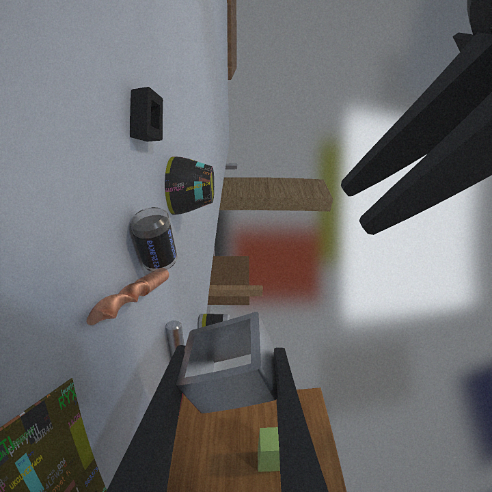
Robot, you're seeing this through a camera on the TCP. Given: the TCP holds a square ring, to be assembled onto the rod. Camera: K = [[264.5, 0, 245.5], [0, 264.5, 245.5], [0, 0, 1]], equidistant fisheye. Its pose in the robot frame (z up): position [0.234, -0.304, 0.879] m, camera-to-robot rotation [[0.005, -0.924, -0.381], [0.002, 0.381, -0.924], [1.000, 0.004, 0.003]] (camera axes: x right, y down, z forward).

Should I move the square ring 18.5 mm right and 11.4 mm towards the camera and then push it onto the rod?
Not yet. Tilt the square ring's back end 21° right, pivoting on its leading end. Then make that move, and push it straight on.
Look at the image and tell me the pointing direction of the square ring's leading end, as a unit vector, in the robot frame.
[-0.93, 0.02, 0.36]
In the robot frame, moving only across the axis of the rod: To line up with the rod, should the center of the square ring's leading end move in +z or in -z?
+z
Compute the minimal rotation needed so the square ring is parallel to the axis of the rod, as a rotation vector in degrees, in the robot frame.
[0, -21, 0]
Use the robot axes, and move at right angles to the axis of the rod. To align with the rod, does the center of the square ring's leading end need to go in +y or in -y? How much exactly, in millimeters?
13.0 mm +y
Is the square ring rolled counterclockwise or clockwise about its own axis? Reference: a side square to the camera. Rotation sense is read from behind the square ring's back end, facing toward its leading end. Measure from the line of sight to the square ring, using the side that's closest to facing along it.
Clockwise
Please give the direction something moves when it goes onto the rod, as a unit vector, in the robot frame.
[-1.00, 0.02, 0.00]
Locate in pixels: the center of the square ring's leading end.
x=238, y=377
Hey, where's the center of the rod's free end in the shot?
x=274, y=438
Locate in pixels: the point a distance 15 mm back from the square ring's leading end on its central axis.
x=224, y=355
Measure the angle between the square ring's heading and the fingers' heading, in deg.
93
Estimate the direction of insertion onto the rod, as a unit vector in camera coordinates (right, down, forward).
[0.00, 0.93, 0.36]
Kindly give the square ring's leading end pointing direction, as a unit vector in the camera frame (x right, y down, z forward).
[0.36, 0.87, 0.34]
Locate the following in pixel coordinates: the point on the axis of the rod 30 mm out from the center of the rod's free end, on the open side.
x=280, y=407
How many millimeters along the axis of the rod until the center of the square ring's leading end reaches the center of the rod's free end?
35.9 mm
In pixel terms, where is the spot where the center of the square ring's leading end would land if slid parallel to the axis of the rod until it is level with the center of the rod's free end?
x=239, y=418
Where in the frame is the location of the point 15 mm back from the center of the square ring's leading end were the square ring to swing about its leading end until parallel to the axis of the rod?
x=238, y=354
